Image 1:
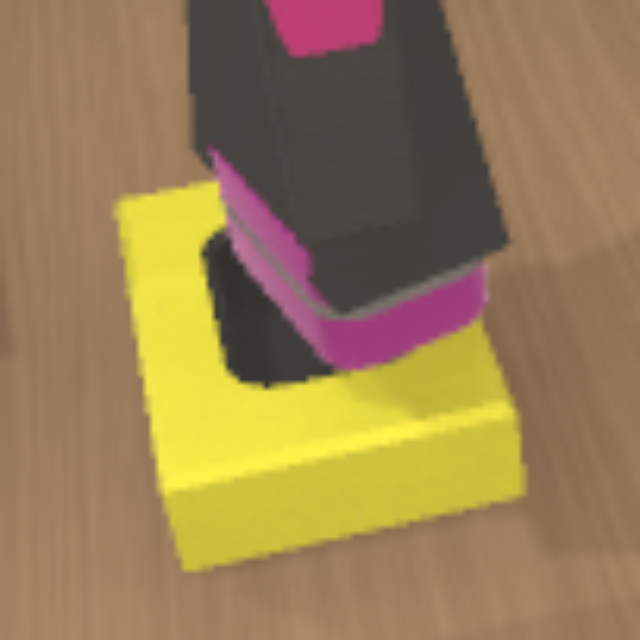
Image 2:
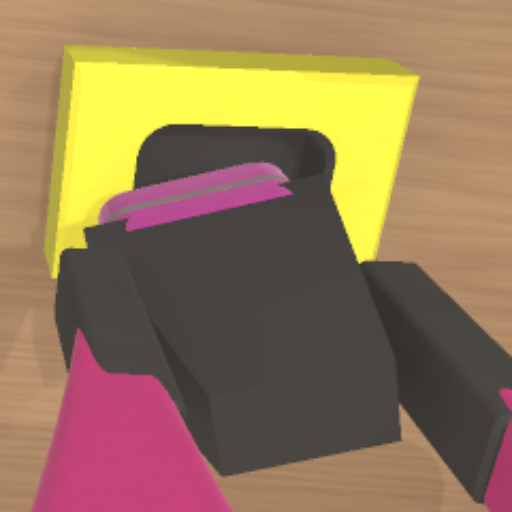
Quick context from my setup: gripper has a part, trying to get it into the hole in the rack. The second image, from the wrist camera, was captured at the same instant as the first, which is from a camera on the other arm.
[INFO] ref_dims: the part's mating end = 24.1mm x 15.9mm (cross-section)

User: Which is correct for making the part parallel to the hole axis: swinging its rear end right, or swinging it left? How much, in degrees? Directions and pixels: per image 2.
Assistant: 1° right
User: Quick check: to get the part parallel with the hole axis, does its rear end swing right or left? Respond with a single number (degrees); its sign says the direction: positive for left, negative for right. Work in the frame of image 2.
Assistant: -1
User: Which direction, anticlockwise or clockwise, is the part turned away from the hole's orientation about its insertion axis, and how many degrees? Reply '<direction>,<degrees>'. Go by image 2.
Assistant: anticlockwise,17
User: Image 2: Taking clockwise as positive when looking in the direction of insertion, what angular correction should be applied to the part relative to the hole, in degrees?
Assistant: 17°
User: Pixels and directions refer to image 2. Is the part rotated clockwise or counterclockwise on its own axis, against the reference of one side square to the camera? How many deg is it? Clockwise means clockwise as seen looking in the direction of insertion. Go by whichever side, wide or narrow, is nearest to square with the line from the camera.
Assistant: 19° clockwise
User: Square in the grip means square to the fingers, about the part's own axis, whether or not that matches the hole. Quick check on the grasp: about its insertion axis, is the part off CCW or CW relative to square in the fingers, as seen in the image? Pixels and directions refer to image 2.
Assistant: CCW
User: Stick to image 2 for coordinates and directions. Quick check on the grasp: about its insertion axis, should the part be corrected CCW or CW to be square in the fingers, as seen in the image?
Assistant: CW
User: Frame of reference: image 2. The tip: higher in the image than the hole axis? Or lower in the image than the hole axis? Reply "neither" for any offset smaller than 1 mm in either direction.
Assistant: lower
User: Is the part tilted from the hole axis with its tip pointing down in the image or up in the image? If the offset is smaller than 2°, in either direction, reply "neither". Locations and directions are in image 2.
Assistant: neither
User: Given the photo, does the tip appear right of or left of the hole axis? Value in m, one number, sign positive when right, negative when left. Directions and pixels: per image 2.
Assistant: -0.0055
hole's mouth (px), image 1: (309, 289)
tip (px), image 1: (359, 279)
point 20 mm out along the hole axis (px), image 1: (273, 97)
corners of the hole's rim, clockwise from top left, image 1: (205, 233), (371, 199), (423, 349), (240, 389)
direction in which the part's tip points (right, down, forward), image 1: [0.06, 0.71, 0.70]
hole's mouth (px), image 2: (231, 191)
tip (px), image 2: (193, 230)
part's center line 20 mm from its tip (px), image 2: (236, 301)
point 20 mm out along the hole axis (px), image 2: (281, 255)
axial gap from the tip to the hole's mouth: 0.0038 m
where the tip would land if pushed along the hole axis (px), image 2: (186, 219)
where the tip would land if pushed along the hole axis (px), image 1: (364, 313)
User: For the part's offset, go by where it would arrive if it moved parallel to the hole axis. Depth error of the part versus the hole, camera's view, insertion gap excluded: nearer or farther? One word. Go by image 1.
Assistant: nearer
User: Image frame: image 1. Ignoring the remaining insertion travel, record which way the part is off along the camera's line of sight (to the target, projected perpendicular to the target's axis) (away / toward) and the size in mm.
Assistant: Toward, 5.0 mm
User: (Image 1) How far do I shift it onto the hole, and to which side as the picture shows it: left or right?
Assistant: 4.5 mm to the left
